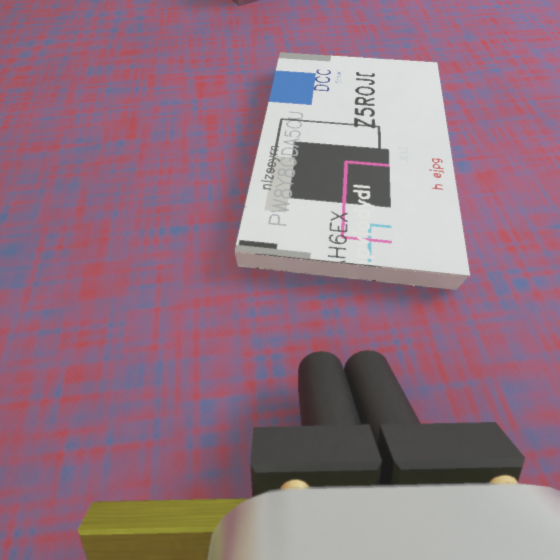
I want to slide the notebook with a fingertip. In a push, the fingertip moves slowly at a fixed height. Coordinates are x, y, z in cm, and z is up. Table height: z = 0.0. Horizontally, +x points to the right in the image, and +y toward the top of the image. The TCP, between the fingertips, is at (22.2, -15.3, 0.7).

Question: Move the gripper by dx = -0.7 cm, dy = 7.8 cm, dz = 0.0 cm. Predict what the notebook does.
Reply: It slides, and turns clockwise by about 5° (seen from above).

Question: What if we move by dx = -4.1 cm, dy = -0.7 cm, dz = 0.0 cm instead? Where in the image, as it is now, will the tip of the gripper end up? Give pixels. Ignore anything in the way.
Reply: (207, 398)

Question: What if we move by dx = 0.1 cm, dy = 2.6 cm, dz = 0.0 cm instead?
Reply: (337, 300)

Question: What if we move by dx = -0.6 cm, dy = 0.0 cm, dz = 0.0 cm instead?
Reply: (321, 375)

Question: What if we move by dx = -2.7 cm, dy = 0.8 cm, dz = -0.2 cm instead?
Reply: (257, 353)
